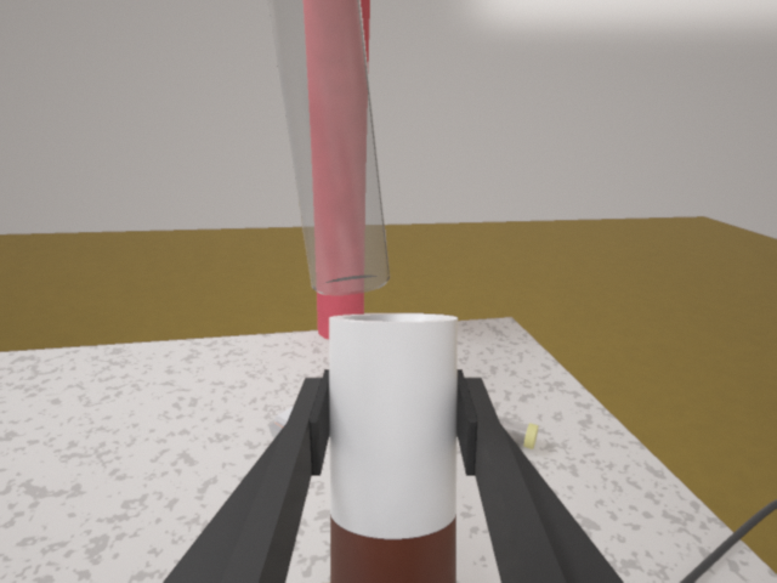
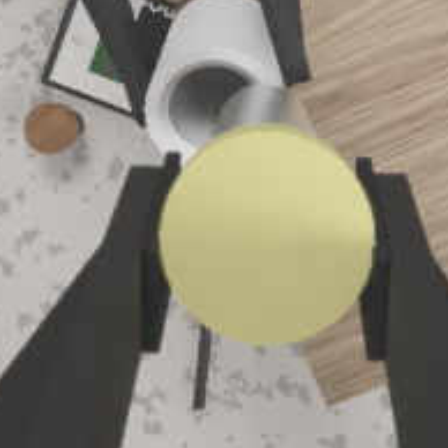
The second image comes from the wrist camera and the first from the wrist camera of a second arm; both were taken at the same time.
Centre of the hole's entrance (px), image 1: (393, 317)
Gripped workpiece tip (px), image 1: (351, 284)
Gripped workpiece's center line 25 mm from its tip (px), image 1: (338, 182)
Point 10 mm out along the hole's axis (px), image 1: (393, 276)
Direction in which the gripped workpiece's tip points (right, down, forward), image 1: [0.10, 0.95, 0.29]
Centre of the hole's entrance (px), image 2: (213, 112)
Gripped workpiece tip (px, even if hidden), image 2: (263, 129)
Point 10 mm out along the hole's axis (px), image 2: (210, 130)
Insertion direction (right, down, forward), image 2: [0.03, -0.29, 0.96]
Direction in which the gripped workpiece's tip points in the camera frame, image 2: [0.01, -0.01, 1.00]
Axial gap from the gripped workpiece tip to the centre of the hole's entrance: 7.9 mm
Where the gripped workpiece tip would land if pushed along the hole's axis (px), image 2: (263, 114)
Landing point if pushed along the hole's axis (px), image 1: (351, 316)
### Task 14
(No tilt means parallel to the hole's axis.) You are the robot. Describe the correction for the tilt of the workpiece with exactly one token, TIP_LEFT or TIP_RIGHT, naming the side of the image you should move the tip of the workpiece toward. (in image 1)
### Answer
TIP_LEFT
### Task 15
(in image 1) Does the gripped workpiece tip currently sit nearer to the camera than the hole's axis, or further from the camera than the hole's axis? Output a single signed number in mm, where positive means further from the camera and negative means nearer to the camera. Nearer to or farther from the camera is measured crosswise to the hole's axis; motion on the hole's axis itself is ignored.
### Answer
+4.2
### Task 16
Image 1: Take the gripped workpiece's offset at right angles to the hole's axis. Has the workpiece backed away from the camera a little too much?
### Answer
Yes
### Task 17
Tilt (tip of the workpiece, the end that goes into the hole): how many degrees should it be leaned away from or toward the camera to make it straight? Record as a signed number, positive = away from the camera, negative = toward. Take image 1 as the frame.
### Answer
-15°
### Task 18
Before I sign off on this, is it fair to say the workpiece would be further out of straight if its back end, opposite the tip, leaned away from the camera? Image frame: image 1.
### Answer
No
